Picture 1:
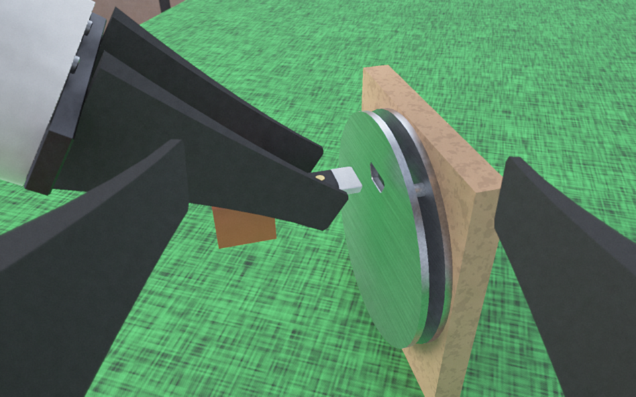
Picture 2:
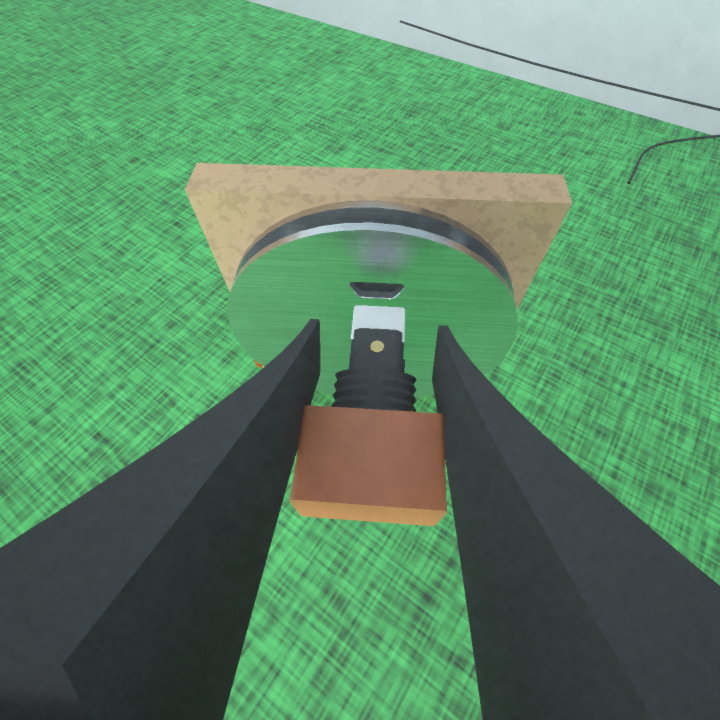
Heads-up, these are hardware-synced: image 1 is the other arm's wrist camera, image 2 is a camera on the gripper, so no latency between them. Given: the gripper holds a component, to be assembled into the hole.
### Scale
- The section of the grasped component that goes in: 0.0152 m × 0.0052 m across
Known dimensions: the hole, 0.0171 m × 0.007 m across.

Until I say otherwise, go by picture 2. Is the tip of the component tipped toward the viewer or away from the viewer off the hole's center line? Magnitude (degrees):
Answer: 0°
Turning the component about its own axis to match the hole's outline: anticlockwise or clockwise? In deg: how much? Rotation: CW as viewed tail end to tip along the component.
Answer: 0°
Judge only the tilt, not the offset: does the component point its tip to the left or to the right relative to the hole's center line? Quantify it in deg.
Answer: 0°
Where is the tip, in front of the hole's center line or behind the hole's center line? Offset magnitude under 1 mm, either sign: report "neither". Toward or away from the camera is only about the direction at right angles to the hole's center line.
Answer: in front
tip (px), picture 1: [356, 180]
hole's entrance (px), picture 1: [376, 178]
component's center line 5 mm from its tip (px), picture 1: [344, 182]
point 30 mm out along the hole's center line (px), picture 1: [306, 189]
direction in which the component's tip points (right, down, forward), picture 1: [0.97, -0.16, 0.20]
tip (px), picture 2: [379, 311]
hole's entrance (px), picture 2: [376, 290]
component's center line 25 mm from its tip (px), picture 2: [375, 384]
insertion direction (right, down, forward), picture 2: [0.07, -0.86, 0.51]
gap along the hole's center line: 9 mm
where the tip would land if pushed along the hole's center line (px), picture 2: [380, 288]
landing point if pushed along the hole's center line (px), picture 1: [377, 177]
